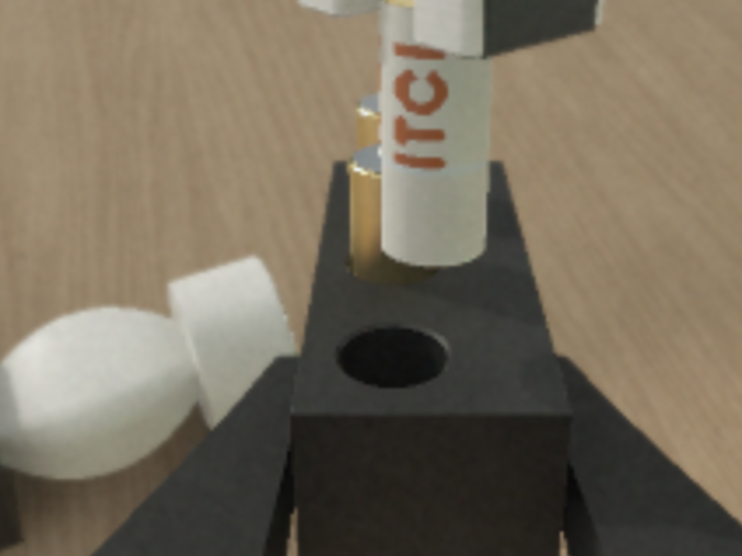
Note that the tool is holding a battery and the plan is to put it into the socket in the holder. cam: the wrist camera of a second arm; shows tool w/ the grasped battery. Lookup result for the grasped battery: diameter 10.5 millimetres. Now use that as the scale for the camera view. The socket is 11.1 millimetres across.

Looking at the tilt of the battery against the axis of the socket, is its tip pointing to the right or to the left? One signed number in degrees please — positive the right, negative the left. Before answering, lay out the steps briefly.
Tip at [432, 246]
10 mm back along its center line: [434, 153]
If it were straight, that would be at [434, 154]
The difference has a component of 0.5 px to the right
At about 10.32 px/mm, that's 0.5 / 10.32 = 0.0 mm
Its tail end leans asin(0.0 / 10) = 0° that way
Final answer: 0

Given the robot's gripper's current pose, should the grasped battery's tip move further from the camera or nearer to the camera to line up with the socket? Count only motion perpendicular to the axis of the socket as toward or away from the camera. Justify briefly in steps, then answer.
Tip at [432, 246], socket at [393, 353]
Gap along the axis ≈ 10.6 mm
Pushed straight in, it lands at [431, 336]
Its miss has a component of 17.1 px further from the camera
Scale that way ≈ 5.39 px/mm
Offset = 17.1 / 5.39 = 3.2 mm
Final answer: Nearer
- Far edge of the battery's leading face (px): [432, 226]
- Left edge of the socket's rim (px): [339, 352]
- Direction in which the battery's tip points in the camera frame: [-0.01, 0.94, 0.34]
